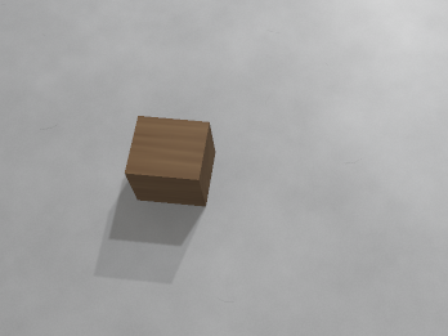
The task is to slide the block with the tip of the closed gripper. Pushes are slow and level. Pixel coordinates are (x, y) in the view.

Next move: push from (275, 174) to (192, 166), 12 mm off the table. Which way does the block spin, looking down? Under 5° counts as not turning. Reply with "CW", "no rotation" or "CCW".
no rotation
